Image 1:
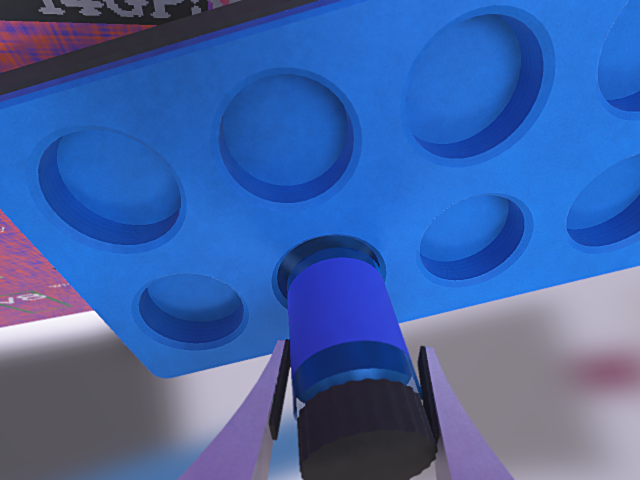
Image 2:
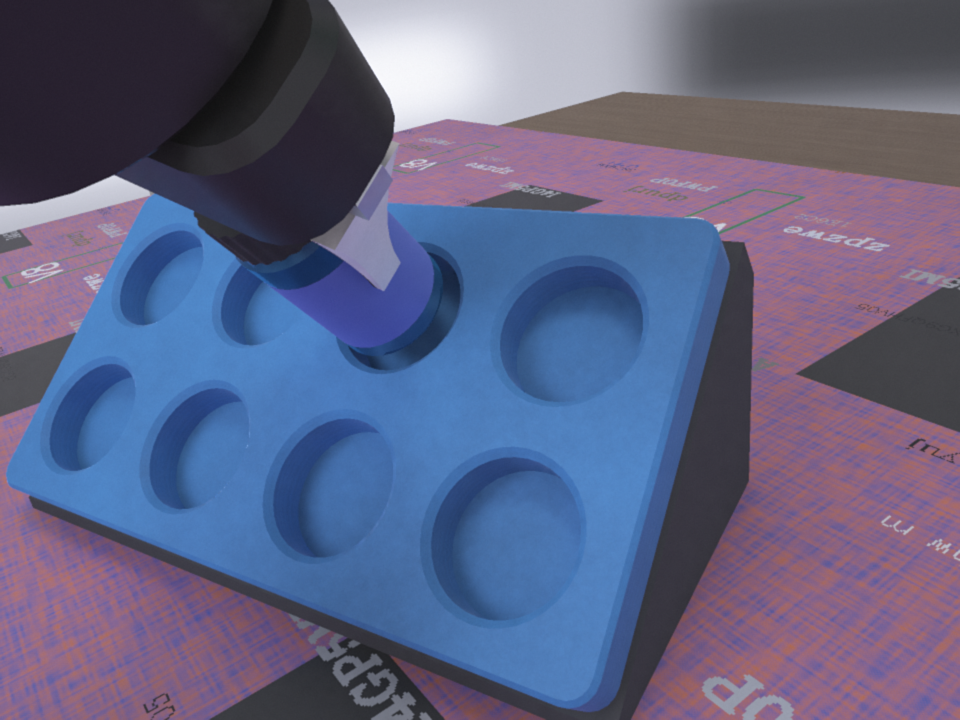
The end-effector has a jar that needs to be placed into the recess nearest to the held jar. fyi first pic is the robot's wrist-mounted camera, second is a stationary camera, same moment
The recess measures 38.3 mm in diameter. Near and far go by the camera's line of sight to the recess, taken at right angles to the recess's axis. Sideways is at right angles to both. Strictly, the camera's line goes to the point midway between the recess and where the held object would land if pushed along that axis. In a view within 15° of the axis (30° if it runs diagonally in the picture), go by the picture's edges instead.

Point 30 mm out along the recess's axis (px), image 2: (337, 252)
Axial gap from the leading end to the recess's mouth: 0.2 mm
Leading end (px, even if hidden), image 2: (393, 304)
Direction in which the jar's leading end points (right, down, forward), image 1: [-0.10, -0.60, 0.79]
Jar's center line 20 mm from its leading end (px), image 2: (355, 269)
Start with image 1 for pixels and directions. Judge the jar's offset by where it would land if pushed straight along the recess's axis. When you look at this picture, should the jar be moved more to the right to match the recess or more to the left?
left
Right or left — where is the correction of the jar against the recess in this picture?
Left
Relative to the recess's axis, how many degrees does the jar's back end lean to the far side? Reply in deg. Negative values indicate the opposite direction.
0
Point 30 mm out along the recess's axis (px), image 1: (341, 348)
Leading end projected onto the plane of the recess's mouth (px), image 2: (393, 304)
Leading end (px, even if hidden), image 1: (333, 280)
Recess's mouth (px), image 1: (329, 280)
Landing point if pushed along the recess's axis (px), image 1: (333, 280)
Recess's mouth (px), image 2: (397, 305)
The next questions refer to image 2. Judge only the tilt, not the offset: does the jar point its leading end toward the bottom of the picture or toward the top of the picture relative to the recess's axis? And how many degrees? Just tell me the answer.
0 degrees
